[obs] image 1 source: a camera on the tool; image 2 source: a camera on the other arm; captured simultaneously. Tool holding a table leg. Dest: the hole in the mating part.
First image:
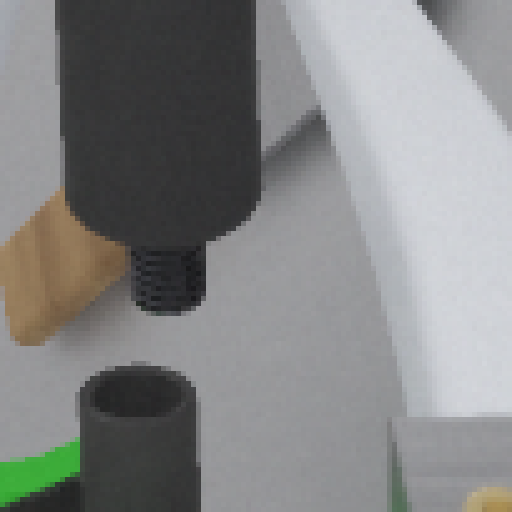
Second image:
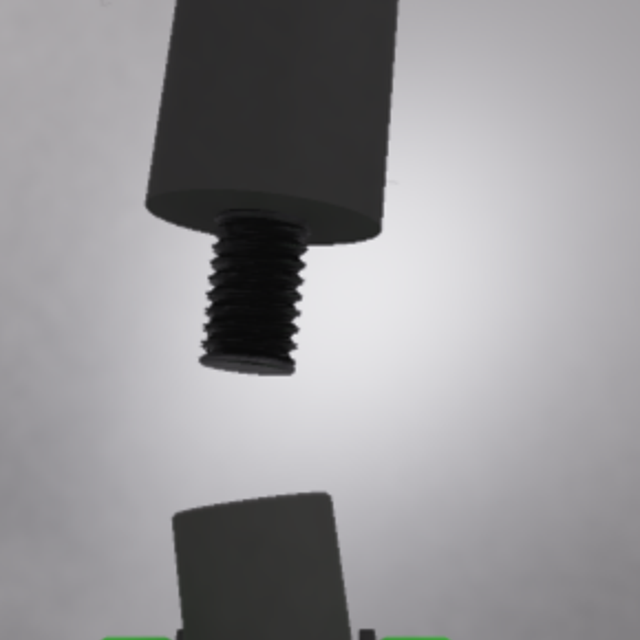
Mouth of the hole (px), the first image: [137, 392]
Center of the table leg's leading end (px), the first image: [167, 292]
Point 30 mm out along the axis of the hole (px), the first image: [127, 151]
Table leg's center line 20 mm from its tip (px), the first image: [161, 149]
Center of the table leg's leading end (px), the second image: [246, 369]
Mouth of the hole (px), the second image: [251, 503]
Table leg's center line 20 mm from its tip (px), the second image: [268, 171]
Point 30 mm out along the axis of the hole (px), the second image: [213, 188]
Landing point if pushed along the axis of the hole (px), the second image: [263, 504]
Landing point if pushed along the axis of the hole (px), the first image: [171, 393]

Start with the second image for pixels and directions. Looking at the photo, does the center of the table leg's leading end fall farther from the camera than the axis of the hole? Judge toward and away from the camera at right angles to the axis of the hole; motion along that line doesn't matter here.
Yes

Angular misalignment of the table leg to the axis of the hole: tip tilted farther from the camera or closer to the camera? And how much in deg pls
2° farther

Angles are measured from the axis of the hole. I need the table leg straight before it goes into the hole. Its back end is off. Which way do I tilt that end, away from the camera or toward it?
Away from the camera.

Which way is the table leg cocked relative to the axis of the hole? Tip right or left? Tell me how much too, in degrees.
14° left

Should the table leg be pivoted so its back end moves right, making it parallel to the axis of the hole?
No
